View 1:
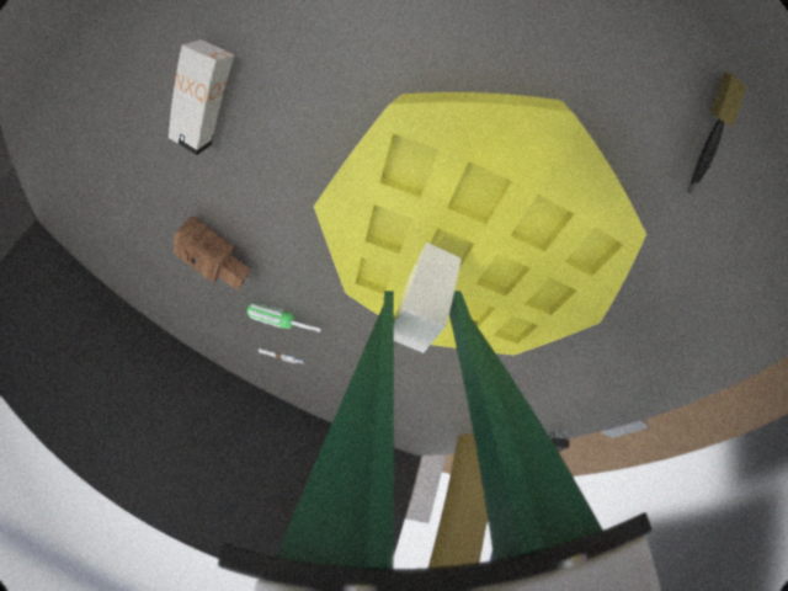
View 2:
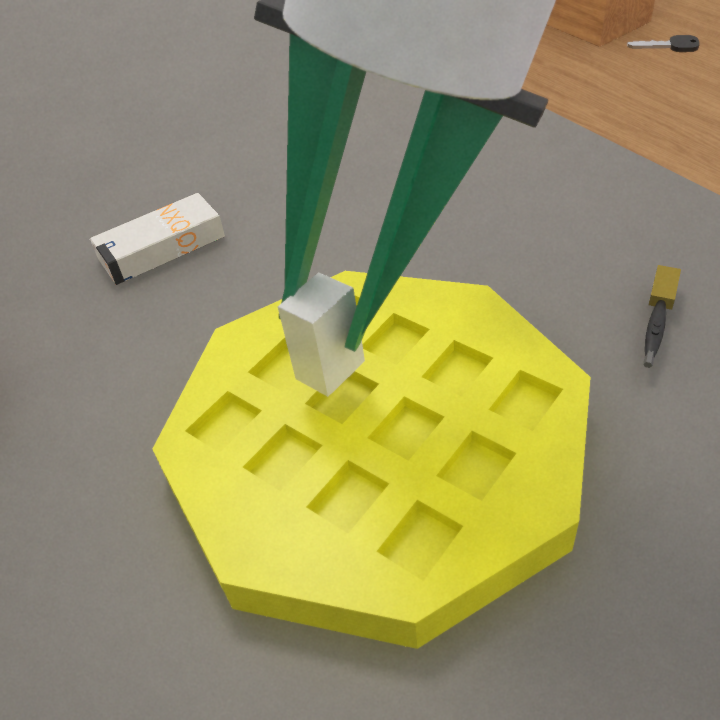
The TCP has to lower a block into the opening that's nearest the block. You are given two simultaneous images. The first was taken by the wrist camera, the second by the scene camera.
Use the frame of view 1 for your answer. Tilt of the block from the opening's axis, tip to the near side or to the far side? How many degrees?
1.0° to the far side
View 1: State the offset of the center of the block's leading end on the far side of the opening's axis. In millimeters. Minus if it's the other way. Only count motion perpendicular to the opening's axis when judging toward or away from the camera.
-0.7
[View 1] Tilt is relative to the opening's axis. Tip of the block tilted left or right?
Right
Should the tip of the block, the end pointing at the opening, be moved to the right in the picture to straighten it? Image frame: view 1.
No
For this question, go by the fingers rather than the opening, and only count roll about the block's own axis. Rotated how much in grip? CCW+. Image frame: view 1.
-16.4°
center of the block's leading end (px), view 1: (434, 266)
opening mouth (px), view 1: (446, 253)
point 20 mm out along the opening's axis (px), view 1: (440, 281)
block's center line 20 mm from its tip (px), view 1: (425, 296)
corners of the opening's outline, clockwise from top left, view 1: (437, 228), (475, 243), (455, 275), (421, 262)
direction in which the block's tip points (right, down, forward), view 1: [0.30, -0.73, 0.62]
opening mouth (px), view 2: (342, 393)
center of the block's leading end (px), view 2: (330, 370)
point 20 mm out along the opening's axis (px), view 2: (337, 361)
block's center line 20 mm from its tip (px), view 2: (323, 335)
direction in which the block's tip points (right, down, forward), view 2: [0.11, 0.70, 0.70]
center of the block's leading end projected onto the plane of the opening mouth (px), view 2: (333, 389)
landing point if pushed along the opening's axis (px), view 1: (438, 250)
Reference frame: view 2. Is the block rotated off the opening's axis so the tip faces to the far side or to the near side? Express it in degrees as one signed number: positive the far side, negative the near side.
-2.1
